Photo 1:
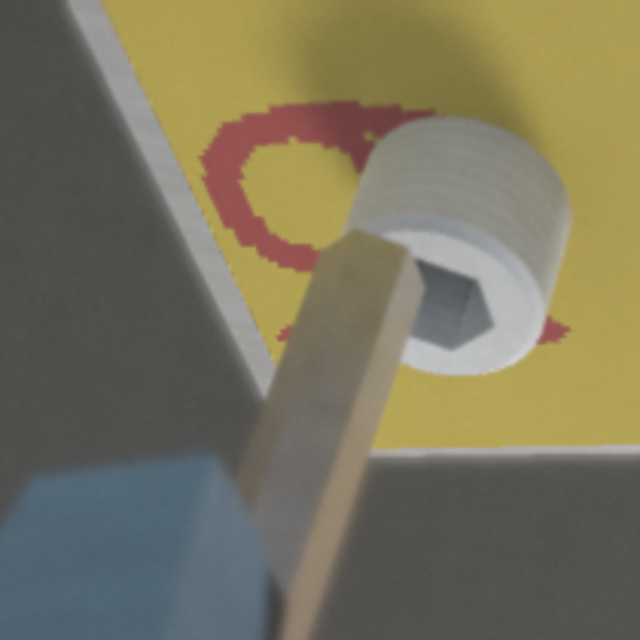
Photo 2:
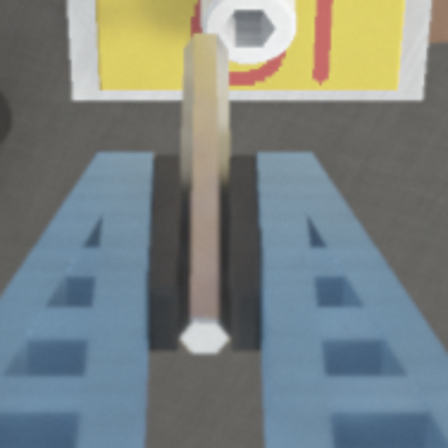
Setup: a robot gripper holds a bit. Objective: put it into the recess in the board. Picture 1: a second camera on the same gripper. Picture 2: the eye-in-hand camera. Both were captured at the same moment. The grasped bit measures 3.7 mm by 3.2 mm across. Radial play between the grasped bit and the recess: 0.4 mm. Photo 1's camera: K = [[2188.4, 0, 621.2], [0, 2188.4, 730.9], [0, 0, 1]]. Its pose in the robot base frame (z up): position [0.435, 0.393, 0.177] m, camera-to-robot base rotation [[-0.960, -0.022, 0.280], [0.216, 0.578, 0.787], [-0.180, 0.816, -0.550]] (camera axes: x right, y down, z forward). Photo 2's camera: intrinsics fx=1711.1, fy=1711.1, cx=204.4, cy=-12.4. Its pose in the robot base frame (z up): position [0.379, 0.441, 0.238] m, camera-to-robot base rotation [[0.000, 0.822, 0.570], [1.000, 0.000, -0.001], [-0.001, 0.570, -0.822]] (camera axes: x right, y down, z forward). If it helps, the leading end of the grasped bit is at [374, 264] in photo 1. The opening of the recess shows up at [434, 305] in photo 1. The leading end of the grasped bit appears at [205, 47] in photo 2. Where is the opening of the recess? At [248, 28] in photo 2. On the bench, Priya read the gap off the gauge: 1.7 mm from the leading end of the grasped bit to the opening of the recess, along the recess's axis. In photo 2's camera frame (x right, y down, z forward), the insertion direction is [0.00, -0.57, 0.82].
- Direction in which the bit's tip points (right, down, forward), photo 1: [0.18, -0.81, 0.55]
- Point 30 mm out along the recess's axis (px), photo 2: [257, 286]
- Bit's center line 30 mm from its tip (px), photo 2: [204, 313]
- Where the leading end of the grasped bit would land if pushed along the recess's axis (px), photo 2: [205, 35]
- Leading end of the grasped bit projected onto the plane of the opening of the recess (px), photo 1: [386, 230]
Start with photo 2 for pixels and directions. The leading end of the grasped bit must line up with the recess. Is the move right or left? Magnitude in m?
Right, 0.004 m
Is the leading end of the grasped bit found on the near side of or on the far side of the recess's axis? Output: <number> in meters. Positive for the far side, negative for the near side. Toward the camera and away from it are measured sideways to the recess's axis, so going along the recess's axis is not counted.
0.001
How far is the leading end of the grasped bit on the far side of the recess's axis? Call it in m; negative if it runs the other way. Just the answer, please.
0.001
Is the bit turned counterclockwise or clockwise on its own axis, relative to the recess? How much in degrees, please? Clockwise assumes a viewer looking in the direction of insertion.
0 deg
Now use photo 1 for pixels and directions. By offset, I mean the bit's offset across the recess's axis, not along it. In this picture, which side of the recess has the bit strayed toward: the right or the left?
It has strayed toward the left.
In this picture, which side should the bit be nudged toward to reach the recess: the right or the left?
It should be nudged toward the right.
